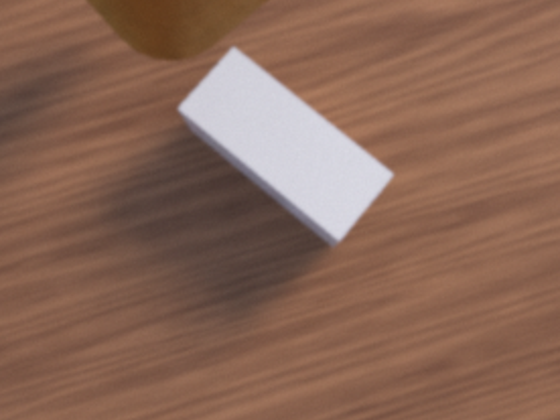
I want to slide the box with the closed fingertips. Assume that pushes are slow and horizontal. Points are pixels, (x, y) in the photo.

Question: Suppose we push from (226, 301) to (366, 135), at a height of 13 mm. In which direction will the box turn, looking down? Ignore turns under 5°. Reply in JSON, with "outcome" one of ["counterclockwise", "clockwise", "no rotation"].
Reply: {"outcome": "counterclockwise"}
